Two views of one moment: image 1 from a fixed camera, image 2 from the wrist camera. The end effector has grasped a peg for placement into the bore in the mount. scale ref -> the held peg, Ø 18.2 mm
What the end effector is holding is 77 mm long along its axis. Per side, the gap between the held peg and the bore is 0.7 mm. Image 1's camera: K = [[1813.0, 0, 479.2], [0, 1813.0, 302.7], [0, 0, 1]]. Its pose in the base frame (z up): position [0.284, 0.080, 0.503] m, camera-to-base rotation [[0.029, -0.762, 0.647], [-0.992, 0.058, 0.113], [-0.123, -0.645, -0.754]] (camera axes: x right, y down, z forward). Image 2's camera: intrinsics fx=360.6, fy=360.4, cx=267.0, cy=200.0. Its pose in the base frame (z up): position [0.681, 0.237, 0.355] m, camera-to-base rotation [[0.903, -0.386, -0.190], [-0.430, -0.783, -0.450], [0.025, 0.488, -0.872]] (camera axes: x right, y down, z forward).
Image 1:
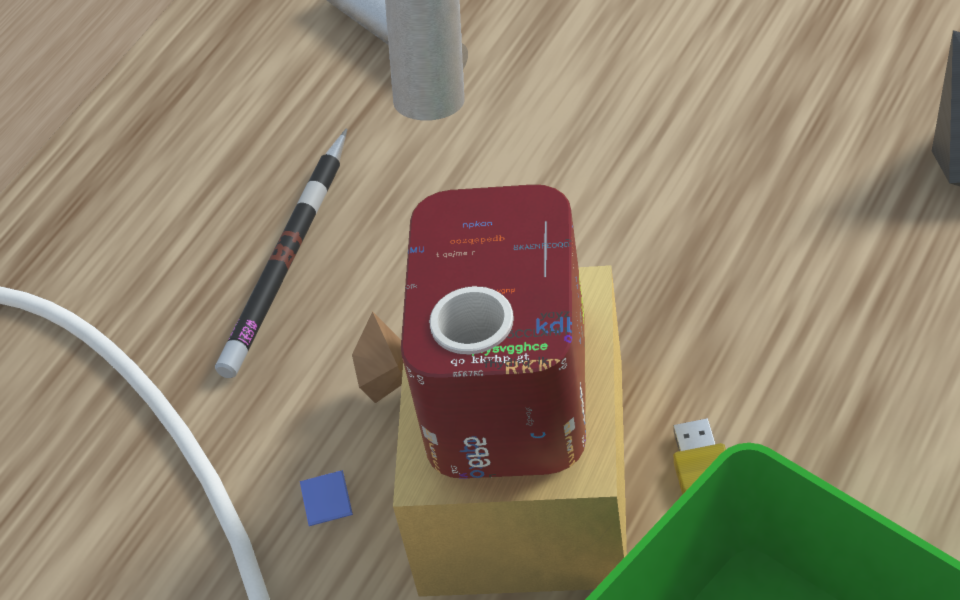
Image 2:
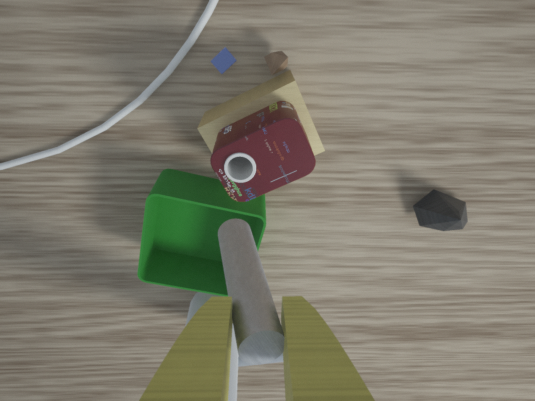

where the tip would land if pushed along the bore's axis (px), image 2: (240, 168)
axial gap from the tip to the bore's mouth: 86 mm
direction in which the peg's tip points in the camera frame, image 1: [0.04, 0.77, 0.64]
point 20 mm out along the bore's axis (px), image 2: (238, 180)
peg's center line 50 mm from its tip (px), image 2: (249, 296)
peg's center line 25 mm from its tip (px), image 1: (423, 14)

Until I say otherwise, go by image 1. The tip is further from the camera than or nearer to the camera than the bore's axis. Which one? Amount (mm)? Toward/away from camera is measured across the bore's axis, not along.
0 mm

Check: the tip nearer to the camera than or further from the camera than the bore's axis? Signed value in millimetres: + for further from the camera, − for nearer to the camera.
0
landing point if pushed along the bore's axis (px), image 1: (471, 316)
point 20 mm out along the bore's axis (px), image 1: (461, 272)
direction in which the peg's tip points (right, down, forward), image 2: [-0.21, -0.48, 0.85]
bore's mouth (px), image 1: (470, 317)
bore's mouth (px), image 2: (240, 168)
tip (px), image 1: (428, 100)

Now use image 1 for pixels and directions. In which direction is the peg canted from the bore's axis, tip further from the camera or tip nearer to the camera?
nearer
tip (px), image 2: (234, 232)

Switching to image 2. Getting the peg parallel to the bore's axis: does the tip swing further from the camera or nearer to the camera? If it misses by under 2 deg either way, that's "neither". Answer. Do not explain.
neither

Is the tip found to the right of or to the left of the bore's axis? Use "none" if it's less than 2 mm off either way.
none
